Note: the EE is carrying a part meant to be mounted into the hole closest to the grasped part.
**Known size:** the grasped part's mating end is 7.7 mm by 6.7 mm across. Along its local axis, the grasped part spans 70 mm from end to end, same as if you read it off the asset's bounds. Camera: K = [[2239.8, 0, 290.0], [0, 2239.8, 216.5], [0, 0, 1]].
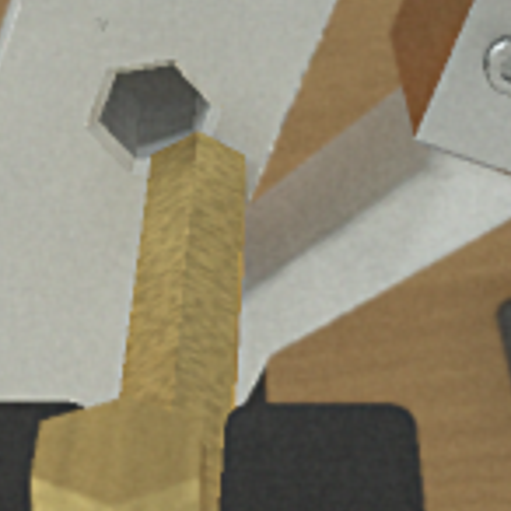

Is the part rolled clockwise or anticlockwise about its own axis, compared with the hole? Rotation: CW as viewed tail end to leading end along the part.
Anticlockwise
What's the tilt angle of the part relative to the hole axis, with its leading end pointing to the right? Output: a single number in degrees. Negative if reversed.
0
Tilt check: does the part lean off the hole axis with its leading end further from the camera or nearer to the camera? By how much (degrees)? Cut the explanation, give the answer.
Further, 1°
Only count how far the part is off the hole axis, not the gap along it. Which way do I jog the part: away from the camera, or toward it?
toward
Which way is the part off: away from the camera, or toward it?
away
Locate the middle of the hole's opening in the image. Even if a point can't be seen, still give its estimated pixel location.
(154, 118)
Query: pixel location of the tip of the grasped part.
(199, 175)
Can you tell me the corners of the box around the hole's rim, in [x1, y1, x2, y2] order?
[99, 70, 208, 164]
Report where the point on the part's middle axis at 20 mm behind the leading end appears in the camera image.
(185, 325)
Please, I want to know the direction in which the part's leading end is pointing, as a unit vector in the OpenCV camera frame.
[0.01, -0.49, 0.87]
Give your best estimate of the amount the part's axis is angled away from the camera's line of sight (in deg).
28°
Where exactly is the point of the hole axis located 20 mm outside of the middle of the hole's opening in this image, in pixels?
(135, 266)
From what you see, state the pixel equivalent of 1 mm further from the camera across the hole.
12.6
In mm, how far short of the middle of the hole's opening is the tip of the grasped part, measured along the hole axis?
0 mm
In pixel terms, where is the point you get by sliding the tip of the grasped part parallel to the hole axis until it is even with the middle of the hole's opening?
(199, 173)
